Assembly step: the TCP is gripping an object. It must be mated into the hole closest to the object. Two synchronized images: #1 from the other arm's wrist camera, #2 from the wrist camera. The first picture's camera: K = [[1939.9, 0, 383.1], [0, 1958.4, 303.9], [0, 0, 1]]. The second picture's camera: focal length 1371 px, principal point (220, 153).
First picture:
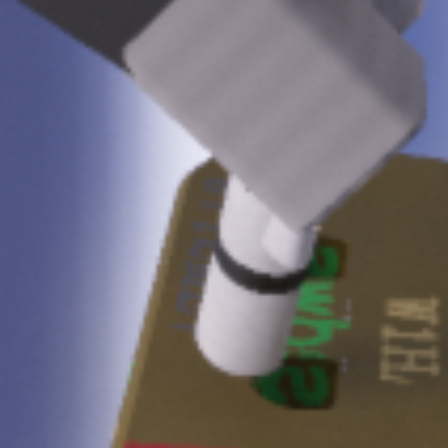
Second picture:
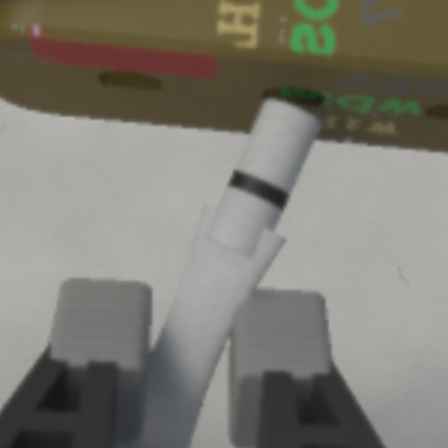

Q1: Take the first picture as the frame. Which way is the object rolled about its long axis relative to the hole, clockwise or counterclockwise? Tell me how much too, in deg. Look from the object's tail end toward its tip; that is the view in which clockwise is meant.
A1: 19° counterclockwise
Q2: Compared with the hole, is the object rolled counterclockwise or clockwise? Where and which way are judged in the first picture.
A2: Counterclockwise
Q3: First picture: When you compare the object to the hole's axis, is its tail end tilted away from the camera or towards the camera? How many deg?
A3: 19° towards
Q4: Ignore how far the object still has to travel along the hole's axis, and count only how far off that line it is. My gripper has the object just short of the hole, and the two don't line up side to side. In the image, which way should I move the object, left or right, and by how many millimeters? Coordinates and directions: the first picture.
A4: Right, 3.9 mm
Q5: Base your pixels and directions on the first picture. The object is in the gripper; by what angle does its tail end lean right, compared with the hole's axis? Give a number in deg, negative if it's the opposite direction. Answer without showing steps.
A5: 8
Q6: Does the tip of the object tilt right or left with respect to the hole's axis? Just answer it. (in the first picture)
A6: Left
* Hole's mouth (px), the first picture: (304, 381)
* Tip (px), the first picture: (243, 339)
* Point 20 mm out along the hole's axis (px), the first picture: (323, 77)
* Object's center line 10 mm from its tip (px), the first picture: (272, 227)
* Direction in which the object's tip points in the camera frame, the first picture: [-0.22, 0.65, 0.73]
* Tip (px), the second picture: (293, 112)
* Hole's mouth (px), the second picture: (294, 98)
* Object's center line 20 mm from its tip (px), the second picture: (209, 301)
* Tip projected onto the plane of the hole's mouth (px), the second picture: (295, 85)
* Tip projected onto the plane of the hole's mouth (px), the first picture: (241, 378)
